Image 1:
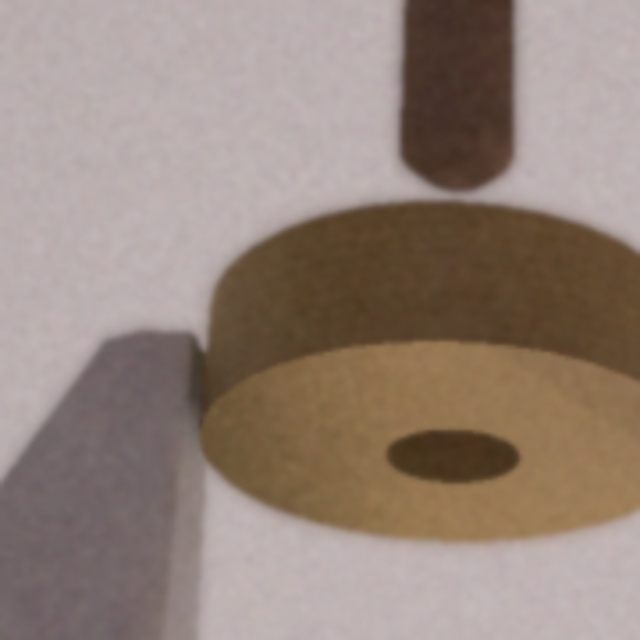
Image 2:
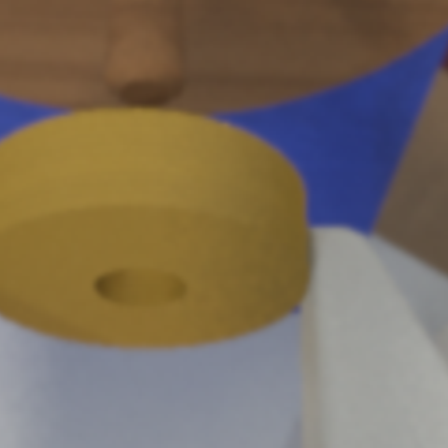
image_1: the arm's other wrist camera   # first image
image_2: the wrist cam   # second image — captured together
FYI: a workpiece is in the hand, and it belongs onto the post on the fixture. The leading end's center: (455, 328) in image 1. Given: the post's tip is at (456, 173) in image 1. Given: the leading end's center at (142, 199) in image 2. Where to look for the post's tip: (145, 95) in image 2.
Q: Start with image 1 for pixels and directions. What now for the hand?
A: It's lined up and straight, so guide it straight on.
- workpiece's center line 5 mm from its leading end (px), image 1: (453, 419)
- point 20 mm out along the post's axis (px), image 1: (448, 533)
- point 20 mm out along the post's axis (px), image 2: (141, 340)
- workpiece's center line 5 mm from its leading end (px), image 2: (141, 261)
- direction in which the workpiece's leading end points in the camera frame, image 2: [-0.02, -0.94, 0.34]
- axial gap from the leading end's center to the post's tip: 9.0 mm
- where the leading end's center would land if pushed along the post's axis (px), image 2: (143, 94)
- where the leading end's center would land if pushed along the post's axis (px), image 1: (458, 173)
